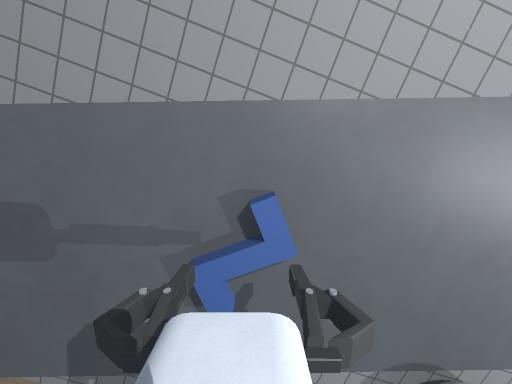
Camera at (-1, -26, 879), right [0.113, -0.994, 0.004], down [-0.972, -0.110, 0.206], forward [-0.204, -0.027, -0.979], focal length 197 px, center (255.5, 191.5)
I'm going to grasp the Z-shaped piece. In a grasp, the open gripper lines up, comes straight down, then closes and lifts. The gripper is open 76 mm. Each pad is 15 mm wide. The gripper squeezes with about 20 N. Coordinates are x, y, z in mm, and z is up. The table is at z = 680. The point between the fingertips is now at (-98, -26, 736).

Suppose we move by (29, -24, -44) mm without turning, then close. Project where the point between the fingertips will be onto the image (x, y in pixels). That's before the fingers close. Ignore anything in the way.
(271, 222)

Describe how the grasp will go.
It's held firmly, and lifts cleanly.

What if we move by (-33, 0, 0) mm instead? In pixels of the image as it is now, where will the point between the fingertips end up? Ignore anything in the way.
(238, 306)

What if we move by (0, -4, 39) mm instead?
(244, 311)

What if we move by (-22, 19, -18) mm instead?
(220, 279)

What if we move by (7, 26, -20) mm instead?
(215, 248)

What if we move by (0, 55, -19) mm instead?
(182, 253)

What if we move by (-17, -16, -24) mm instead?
(259, 275)

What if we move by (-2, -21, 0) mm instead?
(267, 276)

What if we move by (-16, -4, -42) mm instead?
(247, 261)
